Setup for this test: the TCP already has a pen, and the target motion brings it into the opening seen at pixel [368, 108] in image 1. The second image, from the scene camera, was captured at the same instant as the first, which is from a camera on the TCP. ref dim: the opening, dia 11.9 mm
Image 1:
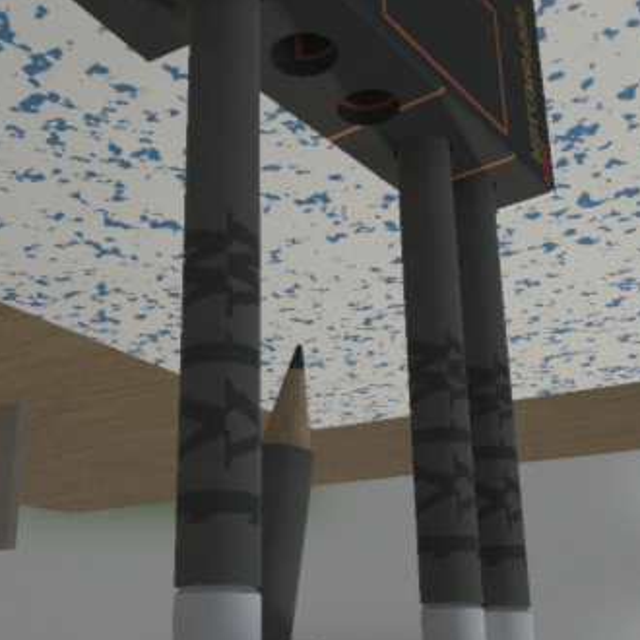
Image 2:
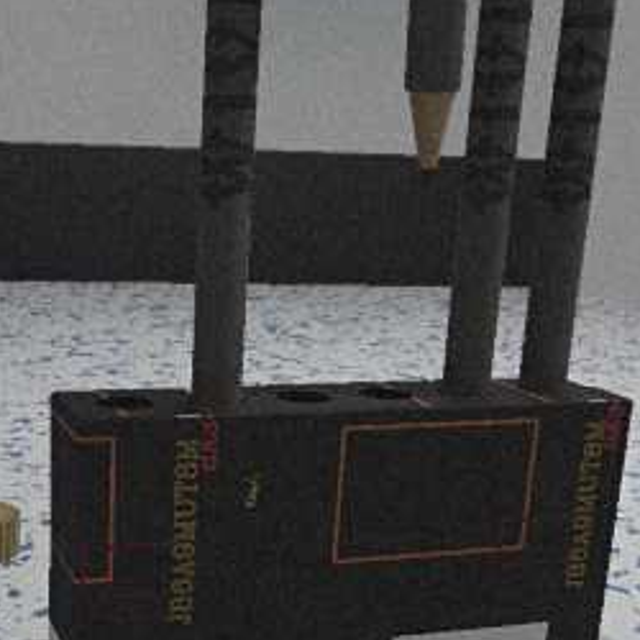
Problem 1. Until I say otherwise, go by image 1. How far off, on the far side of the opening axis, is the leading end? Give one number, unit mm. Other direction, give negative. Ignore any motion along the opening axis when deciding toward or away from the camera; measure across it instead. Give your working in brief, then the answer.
Image 1: leading end at [299, 345], opening at [368, 108]
Image 2: leading end at [425, 192], opening at [385, 393]
Let g be the gap along the axis, d the offset away from image 1's camera, and s the offset to the right in image 1
s ≈ -13.8 mm
In image 1 it looks 39.9 mm out along the axis: 0.83 g + 0.55 d + 0.03 s = 39.9
In image 2 it looks 4.4 mm across the axis (right is positive): 0.99 d + 0.12 s = 4.4
Solving: g = 44.5 mm, d = 6.1 mm
=> 6.1
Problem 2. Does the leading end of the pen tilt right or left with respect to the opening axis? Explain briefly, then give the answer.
Leading end at [299, 345]
30 mm back along its center line: [276, 511]
If it were straight, that would be at [302, 513]
The difference has a component of 25.6 px left
At about 5.91 px/mm, that's 25.6 / 5.91 = 4.3 mm
Its rear end leans asin(4.3 / 30) = 8° that way, so its leading end points right
=> Right
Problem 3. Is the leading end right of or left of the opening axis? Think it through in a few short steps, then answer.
Leading end at [299, 345], opening at [368, 108]
Gap along the axis ≈ 44.3 mm
Pushed straight in, it lands at [296, 129]
Its miss has a component of 72.7 px left
Scale that way ≈ 5.26 px/mm
Offset = 72.7 / 5.26 = 13.8 mm
=> Left
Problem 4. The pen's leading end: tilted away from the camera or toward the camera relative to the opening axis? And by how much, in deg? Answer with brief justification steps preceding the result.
If it were straight, the pen would be seen about 71° from end-on
It's seen about 71° from end-on
Its rear end leans 71 - 71 = 0°
=> 0 degrees
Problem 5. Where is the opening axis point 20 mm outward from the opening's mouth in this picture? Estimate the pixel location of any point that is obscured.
[372, 204]
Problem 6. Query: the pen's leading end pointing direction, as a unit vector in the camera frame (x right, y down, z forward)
[0.14, -0.94, 0.30]
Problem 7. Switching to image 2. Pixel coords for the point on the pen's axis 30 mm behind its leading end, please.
[436, 31]
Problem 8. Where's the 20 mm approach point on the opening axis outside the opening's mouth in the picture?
[393, 303]
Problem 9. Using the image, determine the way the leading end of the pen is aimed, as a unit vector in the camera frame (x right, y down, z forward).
[0.02, 0.91, 0.40]
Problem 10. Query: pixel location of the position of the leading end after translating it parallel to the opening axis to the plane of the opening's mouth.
[405, 409]
